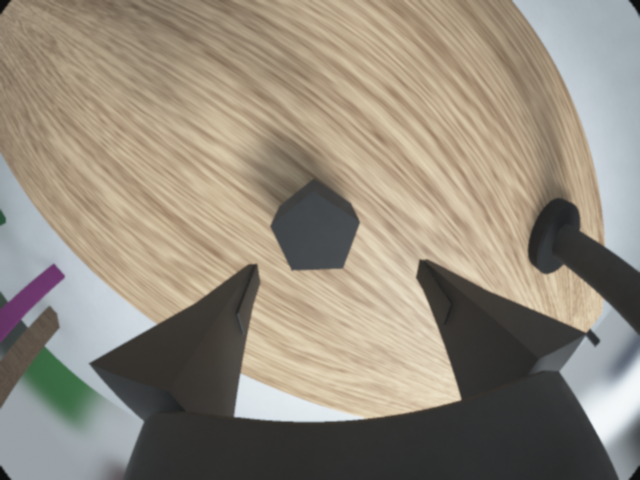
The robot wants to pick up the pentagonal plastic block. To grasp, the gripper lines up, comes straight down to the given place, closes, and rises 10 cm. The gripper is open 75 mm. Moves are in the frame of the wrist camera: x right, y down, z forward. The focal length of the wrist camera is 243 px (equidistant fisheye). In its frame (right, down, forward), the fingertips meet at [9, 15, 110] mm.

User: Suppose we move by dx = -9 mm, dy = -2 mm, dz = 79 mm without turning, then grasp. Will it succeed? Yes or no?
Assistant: Yes
